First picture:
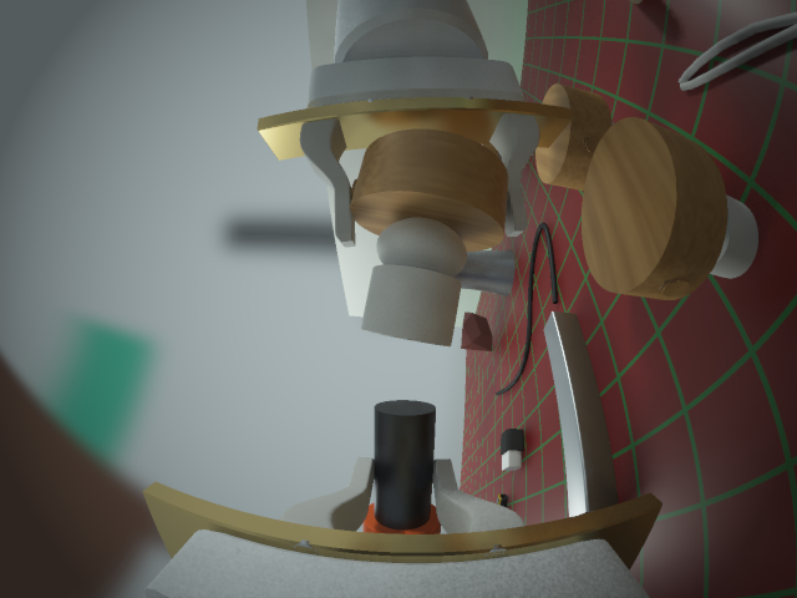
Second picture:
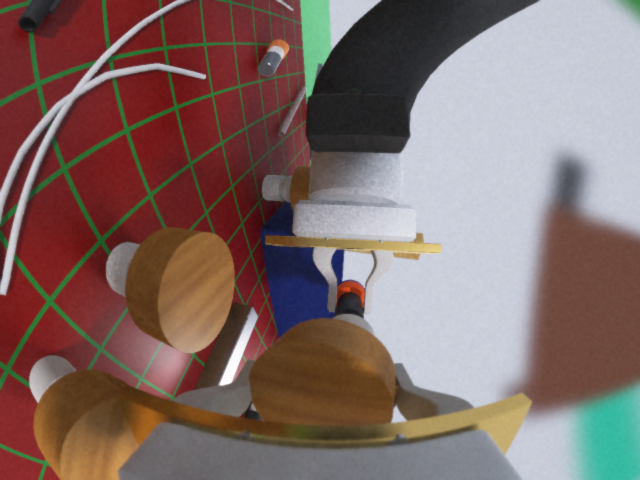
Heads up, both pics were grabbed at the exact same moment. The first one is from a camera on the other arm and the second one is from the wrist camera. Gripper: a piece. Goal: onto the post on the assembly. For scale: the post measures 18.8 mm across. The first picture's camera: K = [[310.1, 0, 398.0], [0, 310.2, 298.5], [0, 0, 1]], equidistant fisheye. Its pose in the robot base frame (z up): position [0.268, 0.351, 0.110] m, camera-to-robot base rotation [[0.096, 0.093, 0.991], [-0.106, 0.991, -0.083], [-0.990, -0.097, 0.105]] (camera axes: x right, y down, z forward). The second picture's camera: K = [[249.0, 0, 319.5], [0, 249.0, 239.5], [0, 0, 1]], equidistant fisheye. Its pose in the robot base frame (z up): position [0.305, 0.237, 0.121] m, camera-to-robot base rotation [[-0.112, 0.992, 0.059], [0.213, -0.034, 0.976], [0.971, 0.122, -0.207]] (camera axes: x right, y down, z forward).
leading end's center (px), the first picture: (405, 338)
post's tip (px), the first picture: (405, 407)
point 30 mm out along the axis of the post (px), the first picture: (407, 308)
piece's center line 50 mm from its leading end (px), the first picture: (433, 186)
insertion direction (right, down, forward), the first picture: [-0.02, 1.00, -0.09]
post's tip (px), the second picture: (348, 323)
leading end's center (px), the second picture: (348, 338)
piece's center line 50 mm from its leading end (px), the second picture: (319, 398)
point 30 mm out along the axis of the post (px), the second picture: (347, 346)
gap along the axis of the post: 21.1 mm
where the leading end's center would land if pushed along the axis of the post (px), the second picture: (349, 323)
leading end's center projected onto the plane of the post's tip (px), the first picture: (404, 407)
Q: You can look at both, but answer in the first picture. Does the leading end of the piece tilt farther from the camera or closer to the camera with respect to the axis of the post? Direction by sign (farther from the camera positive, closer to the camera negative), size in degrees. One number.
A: -1
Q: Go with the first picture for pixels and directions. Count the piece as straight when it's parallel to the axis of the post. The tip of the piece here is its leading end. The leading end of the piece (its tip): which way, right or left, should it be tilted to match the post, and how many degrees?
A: Right, 10°
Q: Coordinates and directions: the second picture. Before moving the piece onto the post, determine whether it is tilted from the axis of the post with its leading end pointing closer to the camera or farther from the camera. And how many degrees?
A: closer, 1 degree
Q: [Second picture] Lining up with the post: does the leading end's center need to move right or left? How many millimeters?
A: left, 0.3 mm
